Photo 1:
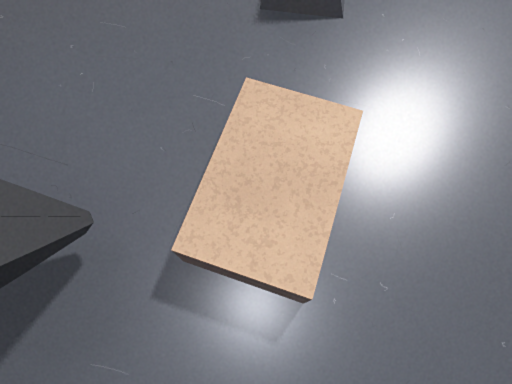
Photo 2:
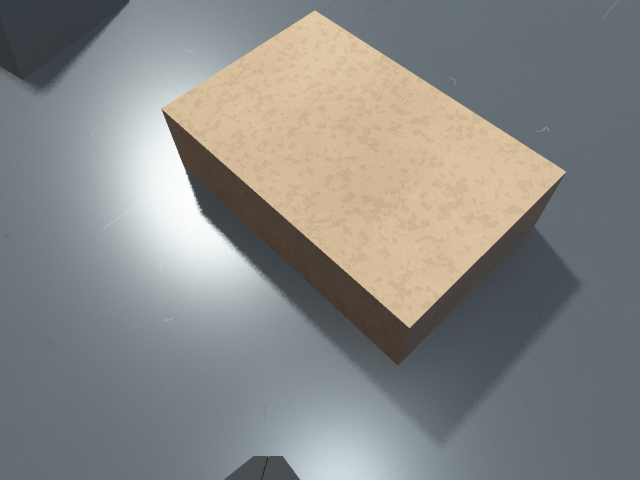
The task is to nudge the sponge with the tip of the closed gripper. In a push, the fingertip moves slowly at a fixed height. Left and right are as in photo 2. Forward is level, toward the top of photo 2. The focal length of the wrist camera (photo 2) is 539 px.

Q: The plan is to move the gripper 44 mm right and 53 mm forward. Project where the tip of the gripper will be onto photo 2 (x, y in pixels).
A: [442, 257]

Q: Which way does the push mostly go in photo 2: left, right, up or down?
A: up

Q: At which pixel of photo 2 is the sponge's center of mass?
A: [351, 168]

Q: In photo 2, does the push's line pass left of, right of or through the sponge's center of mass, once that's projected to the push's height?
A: Right of it

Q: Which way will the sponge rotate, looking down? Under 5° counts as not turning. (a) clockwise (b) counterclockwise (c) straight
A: b

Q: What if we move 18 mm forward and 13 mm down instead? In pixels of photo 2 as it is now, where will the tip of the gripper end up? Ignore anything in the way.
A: [278, 404]

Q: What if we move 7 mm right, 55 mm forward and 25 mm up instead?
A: [300, 203]

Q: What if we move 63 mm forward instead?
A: [280, 230]
